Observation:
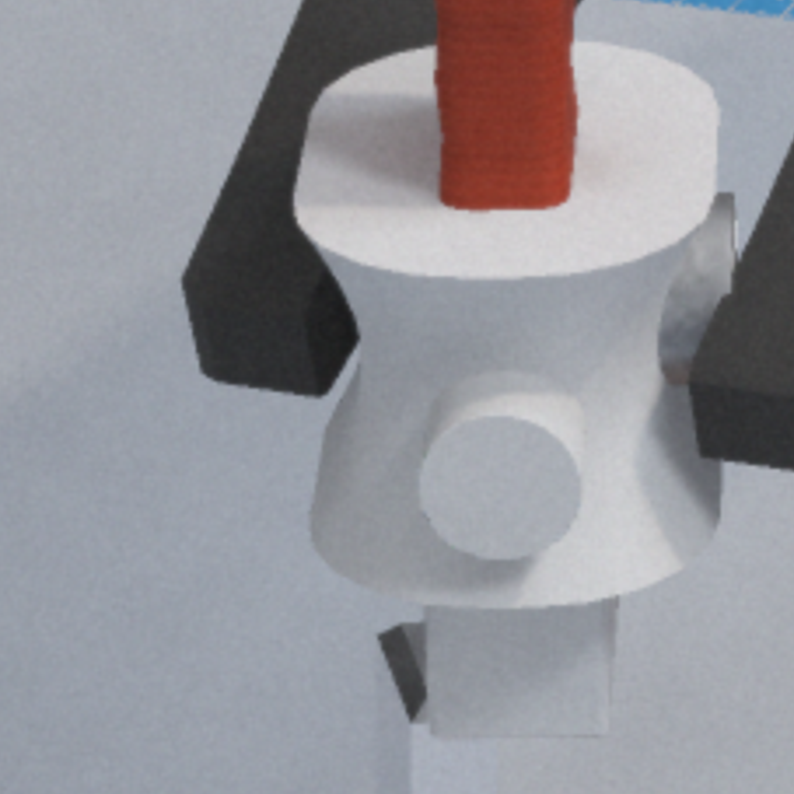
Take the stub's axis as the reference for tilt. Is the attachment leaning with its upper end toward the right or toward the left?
Its upper end is leaning toward the left.

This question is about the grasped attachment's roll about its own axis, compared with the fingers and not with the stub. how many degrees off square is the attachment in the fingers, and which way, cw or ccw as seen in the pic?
19° ccw

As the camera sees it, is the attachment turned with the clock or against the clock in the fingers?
against

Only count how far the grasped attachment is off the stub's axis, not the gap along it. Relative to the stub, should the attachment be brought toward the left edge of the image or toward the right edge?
It should be brought toward the left edge.

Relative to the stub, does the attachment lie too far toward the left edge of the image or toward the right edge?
It lies too far toward the right edge.

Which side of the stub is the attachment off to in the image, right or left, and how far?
Right, 4.5 mm

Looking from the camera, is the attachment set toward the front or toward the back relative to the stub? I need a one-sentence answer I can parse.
It is set toward the front.

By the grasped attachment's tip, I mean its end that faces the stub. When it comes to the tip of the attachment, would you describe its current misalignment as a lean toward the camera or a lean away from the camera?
Away

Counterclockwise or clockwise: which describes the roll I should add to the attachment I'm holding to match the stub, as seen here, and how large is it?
Counterclockwise, 13°.

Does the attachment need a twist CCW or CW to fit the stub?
It needs a 13° twist CCW.

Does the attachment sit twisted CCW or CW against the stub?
It sits twisted 13° CW.
